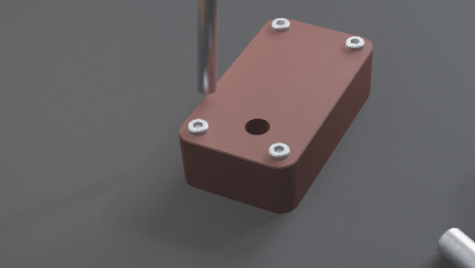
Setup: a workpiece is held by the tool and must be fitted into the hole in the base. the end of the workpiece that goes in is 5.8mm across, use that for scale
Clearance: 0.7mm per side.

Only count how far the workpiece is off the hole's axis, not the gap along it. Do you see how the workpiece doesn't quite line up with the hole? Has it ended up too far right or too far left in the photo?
It's ended up too far left.
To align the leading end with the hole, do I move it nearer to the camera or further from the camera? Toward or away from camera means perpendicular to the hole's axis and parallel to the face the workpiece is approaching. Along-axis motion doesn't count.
Nearer
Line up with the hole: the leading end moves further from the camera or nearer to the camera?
Nearer
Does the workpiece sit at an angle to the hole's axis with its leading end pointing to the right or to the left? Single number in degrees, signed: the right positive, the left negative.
-6
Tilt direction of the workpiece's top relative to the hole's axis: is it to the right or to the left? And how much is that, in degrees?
Right, 6°
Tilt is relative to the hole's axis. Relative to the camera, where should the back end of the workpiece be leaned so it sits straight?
Toward the camera
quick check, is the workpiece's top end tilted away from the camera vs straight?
yes
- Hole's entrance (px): x=257, y=126
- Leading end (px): x=206, y=88
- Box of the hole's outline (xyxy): [244, 118, 270, 135]
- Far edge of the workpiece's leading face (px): x=206, y=83
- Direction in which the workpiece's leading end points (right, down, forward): [-0.06, 0.70, 0.71]
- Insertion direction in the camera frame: [0.03, 0.63, 0.77]
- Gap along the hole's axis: 2.6 mm
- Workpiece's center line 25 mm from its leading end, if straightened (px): x=198, y=10
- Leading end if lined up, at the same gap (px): x=256, y=119
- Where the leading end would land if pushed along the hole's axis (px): x=207, y=96
